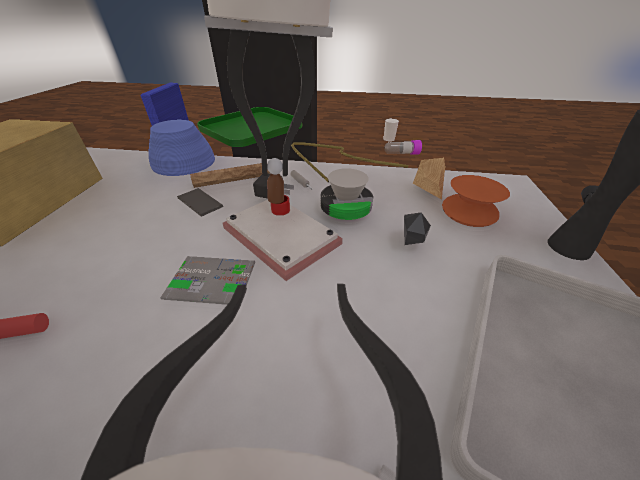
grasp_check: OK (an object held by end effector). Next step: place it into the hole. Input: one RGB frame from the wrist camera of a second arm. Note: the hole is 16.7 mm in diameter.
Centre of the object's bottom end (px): x=275, y=199
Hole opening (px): x=279, y=199
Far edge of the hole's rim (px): x=279, y=194
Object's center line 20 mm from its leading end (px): x=275, y=181
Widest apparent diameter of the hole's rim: 16 px
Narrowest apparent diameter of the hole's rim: 8 px
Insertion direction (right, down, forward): [-0.01, 0.75, 0.66]
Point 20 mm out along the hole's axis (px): x=277, y=181
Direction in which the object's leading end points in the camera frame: [-0.07, 0.77, 0.63]
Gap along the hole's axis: 1 mm
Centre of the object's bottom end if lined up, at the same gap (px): x=279, y=198
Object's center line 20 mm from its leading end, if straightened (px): x=274, y=182
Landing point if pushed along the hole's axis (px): x=276, y=200
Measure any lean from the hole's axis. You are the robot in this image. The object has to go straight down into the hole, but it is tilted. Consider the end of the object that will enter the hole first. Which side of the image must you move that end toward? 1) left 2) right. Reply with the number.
2
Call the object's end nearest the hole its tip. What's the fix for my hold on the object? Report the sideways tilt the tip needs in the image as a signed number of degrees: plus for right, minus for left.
4°
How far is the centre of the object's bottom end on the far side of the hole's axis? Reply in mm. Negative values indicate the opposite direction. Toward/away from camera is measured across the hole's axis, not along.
-2
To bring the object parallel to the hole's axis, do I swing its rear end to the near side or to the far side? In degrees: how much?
1° to the near side
